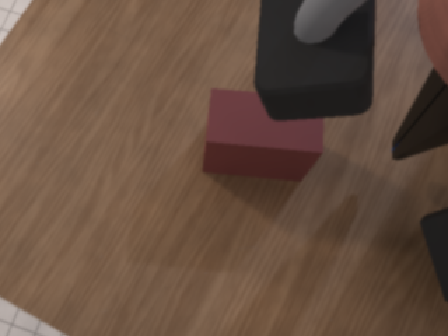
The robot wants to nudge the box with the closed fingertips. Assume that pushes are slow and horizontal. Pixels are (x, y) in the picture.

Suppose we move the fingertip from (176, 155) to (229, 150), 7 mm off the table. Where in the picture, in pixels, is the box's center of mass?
(259, 137)

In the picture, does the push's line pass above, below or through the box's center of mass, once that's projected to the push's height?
Through it

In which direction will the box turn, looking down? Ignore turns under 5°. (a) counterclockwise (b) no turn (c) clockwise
b
